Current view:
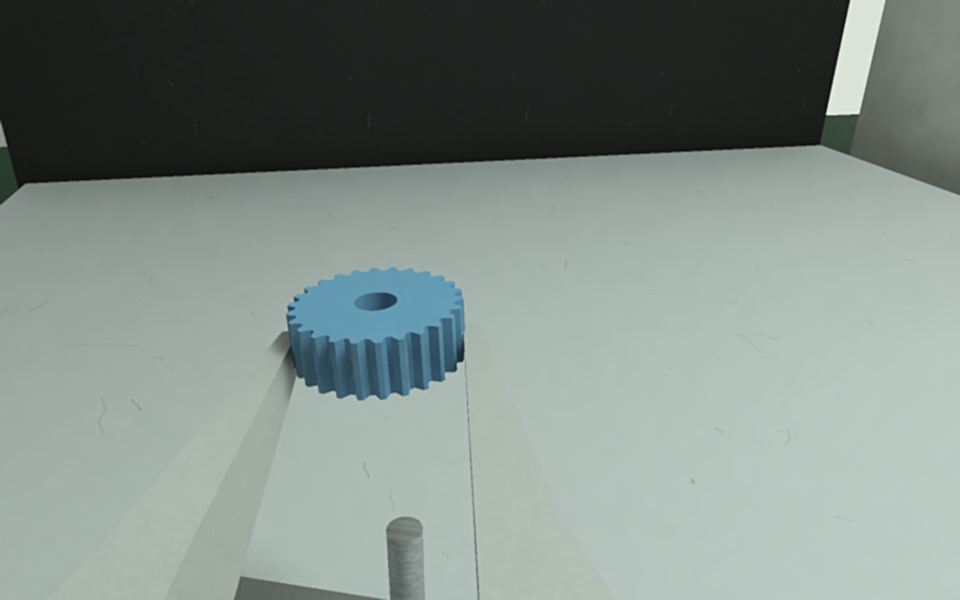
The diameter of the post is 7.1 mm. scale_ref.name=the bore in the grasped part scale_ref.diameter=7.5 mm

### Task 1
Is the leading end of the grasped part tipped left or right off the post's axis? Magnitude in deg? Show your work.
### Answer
Leading end at [381, 353]
10 mm back along its center line: [376, 303]
If it were straight, that would be at [378, 303]
The difference has a component of 2.3 px left
At about 5.85 px/mm, that's 2.3 / 5.85 = 0.4 mm
Its tail end leans asin(0.4 / 10) = 2° that way, so its leading end points right
Answer: Right, 2°
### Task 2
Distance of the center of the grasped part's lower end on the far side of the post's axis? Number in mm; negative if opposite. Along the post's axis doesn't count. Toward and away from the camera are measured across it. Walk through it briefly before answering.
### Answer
Leading end at [381, 353], post at [404, 529]
Gap along the axis ≈ 36.0 mm
Pushed straight on, it lands at [389, 511]
Its miss has a component of 19.2 px to the far side
Scale that way ≈ 3.54 px/mm
Offset = 19.2 / 3.54 = 5.4 mm
Answer: +5.4
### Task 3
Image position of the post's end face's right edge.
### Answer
[422, 527]
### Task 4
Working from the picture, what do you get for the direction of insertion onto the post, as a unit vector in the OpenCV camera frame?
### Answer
[-0.01, 0.90, 0.43]
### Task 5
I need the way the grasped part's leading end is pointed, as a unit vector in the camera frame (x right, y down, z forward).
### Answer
[0.03, 0.90, 0.43]
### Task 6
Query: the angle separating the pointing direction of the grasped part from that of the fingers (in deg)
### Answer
90°
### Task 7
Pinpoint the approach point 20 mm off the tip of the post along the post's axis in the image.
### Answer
[400, 444]
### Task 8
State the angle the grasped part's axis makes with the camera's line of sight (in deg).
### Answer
61°
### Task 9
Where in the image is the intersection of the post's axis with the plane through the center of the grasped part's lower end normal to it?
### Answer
[397, 368]
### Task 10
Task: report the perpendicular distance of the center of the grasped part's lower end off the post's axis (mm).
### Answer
6.1 mm
